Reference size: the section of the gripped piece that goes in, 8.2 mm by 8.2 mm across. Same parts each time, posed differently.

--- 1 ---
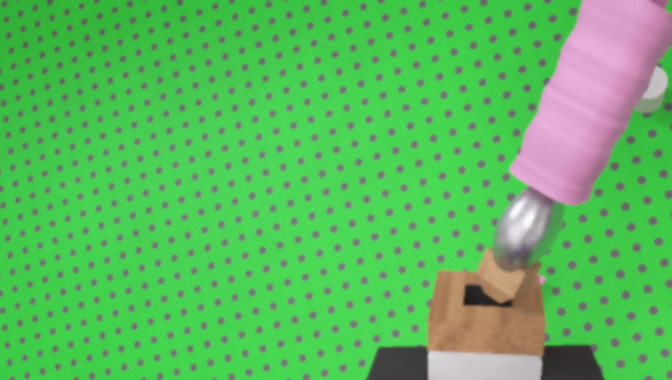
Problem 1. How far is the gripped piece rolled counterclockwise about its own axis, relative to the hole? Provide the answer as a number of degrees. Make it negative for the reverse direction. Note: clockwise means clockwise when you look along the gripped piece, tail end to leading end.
-27.1
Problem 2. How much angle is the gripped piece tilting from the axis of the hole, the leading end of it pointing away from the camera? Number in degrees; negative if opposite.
-0.1
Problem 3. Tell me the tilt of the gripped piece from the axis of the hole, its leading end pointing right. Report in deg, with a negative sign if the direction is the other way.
-20.8
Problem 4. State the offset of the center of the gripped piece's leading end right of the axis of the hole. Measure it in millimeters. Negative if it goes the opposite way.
1.6
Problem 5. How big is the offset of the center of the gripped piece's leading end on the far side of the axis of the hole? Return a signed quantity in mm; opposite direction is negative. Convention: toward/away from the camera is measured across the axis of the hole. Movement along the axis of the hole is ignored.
-2.0
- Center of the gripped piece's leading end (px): (496, 295)
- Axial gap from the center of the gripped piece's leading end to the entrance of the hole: 1.0 mm

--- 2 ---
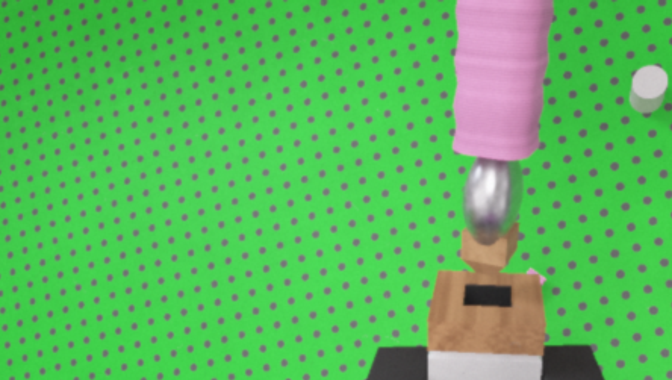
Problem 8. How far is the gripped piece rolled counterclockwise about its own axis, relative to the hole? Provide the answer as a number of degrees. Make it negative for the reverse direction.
-16.2
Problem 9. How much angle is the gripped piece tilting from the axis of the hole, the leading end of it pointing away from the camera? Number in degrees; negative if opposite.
2.0
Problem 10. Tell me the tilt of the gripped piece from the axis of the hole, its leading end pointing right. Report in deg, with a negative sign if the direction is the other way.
-1.3
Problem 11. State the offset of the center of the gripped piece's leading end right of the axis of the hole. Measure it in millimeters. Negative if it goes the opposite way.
-0.1
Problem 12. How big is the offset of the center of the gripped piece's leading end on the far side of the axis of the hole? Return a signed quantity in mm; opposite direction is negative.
0.2
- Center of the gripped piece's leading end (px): (488, 270)
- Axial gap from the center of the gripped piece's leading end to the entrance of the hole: 5.0 mm

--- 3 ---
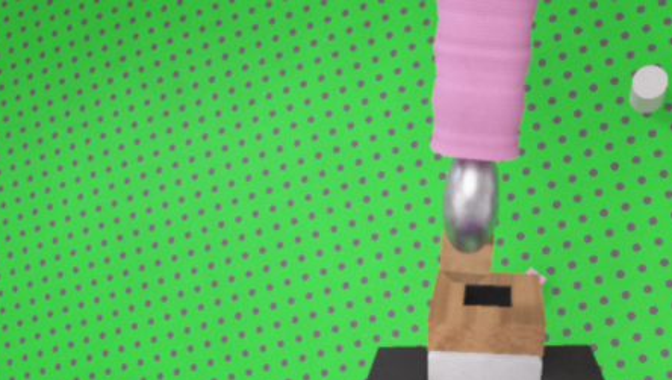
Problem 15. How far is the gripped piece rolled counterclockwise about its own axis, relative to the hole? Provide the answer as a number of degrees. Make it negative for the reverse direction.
0.8
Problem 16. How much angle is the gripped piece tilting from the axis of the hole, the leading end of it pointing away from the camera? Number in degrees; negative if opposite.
3.7
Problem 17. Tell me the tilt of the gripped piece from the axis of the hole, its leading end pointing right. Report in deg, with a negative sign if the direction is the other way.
-3.3
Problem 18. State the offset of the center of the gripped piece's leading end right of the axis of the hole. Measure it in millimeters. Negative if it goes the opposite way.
-4.2
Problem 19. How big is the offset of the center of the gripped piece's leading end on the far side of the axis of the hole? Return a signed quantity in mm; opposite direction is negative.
-8.9
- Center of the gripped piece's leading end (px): (464, 278)
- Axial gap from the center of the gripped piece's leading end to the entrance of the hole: 7.5 mm

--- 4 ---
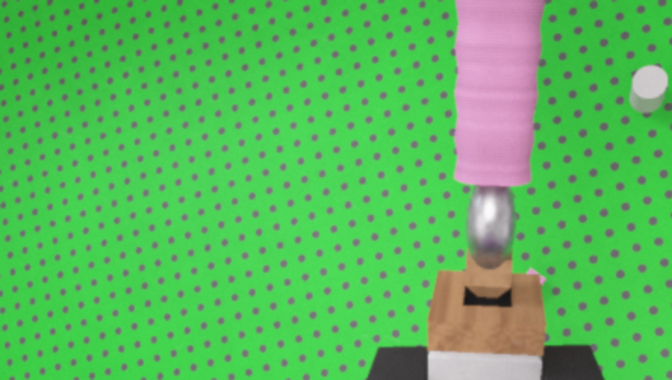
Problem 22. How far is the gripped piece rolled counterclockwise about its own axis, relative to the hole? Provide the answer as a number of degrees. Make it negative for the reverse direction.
0.0
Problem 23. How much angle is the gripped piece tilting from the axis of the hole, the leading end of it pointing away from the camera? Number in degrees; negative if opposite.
0.0
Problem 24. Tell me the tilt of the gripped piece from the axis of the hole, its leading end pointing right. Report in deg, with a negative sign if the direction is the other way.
0.0
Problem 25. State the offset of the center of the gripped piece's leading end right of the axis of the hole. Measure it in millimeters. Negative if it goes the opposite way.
0.0
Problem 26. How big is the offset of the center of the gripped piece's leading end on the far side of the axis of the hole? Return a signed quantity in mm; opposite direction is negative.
0.0
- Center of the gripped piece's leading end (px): (487, 292)
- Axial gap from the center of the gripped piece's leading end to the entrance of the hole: 0.5 mm

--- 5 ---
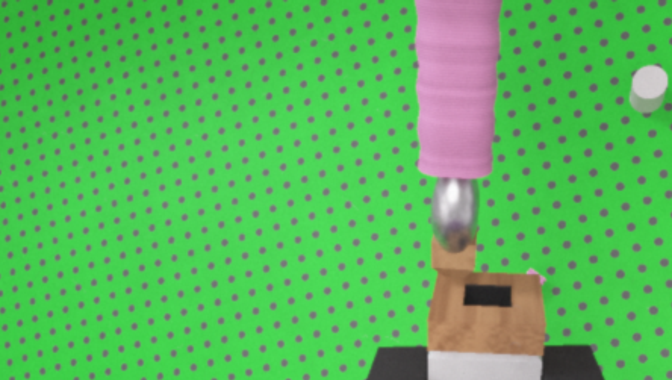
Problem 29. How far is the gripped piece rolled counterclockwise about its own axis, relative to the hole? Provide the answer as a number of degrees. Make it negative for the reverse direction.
0.0
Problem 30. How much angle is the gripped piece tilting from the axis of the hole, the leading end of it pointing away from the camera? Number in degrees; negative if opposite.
6.6
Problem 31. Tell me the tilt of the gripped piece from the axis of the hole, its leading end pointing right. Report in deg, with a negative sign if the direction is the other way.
-0.9
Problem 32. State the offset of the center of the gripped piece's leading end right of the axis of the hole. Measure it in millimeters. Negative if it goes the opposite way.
-6.6
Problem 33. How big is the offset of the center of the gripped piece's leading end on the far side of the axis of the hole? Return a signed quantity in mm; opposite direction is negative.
7.0
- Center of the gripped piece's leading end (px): (454, 272)
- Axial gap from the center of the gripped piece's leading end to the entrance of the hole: 1.2 mm

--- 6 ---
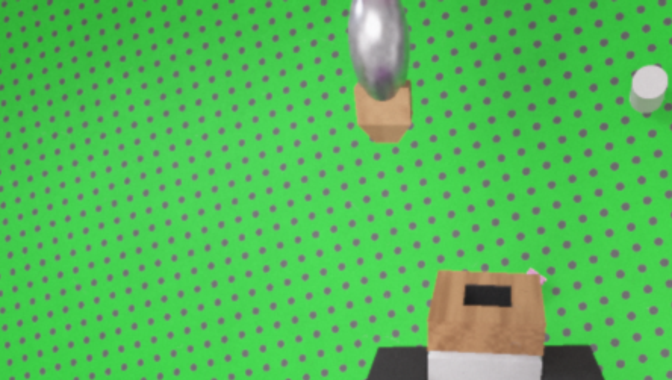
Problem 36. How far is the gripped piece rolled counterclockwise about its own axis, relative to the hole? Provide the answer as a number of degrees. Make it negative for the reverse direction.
5.1
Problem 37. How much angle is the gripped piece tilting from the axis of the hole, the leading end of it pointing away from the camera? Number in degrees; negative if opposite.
0.5
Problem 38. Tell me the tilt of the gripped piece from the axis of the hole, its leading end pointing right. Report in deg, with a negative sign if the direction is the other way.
1.3
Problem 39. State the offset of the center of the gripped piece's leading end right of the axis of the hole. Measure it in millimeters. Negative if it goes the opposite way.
-17.3
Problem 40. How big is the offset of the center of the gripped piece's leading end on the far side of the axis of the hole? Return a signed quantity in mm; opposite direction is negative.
1.8
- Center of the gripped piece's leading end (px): (388, 140)
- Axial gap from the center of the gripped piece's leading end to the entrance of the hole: 27.3 mm

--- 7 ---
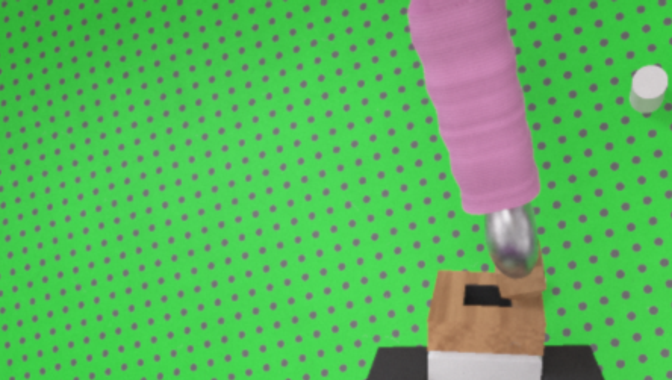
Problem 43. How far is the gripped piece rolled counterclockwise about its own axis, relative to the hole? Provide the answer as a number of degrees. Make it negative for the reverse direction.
0.0
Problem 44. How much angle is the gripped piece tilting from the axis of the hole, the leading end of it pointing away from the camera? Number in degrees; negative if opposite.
13.2
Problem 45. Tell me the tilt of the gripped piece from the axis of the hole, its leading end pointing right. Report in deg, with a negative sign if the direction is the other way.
15.0
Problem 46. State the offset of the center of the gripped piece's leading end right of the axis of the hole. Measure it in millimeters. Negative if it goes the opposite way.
7.2
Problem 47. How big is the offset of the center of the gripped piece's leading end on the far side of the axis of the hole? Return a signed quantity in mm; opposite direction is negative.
0.0
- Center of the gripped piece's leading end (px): (526, 292)
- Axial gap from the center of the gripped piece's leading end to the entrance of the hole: 1.0 mm
